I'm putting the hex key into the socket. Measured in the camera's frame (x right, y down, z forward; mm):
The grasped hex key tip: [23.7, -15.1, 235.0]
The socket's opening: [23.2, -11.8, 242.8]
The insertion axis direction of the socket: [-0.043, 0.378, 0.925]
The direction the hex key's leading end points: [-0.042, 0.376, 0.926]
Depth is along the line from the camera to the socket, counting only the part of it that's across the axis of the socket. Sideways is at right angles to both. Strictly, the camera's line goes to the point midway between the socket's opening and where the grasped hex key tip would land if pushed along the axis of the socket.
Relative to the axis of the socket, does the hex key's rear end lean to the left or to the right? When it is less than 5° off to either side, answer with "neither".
neither
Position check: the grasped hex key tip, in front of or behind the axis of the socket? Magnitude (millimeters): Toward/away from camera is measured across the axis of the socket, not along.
behind, 0.2 mm
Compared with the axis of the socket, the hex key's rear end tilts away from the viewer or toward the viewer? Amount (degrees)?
0°
